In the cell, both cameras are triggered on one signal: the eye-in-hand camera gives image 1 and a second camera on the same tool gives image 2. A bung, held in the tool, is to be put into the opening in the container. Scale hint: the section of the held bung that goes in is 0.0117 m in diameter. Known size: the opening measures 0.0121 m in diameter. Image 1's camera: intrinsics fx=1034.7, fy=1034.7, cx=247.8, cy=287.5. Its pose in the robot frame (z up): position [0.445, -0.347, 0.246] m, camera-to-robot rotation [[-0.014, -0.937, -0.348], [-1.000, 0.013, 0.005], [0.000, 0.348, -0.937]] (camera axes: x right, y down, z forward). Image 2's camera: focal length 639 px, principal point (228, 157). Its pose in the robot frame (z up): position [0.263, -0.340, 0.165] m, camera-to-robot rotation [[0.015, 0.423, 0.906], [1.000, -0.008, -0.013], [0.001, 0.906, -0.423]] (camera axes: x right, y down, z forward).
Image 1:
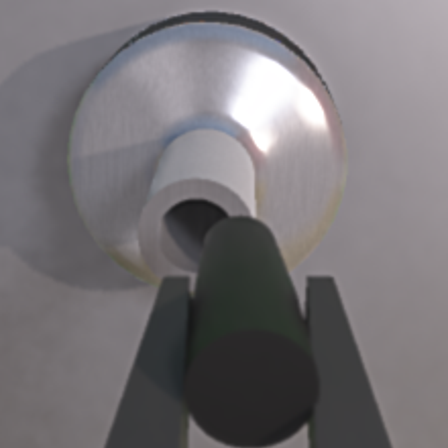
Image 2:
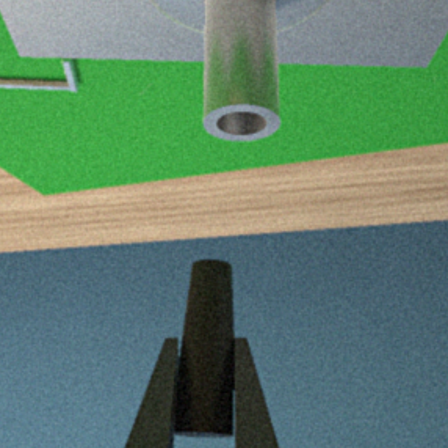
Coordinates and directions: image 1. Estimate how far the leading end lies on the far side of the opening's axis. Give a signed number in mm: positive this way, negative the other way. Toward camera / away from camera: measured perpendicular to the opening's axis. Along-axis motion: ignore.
-9
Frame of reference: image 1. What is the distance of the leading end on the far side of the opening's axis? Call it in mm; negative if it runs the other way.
-9
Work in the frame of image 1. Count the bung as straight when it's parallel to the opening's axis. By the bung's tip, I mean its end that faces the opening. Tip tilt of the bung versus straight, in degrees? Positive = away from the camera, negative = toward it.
-2°
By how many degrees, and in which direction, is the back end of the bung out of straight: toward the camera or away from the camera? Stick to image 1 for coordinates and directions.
2°, away from the camera
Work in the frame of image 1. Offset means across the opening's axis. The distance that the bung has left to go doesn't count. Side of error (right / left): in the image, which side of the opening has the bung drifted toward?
Right
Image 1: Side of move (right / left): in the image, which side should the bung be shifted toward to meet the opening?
Left
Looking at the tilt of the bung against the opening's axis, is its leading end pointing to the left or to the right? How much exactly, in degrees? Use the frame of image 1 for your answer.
Left, 2 degrees
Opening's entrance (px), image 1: (196, 236)
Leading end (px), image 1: (240, 250)
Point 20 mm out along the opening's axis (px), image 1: (189, 280)
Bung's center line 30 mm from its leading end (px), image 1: (249, 362)
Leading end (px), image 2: (212, 265)
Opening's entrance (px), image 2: (241, 123)
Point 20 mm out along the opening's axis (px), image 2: (242, 202)
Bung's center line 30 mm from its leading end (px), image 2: (204, 405)
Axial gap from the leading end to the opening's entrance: 32 mm
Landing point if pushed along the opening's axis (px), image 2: (213, 139)
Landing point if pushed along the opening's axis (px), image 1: (241, 184)
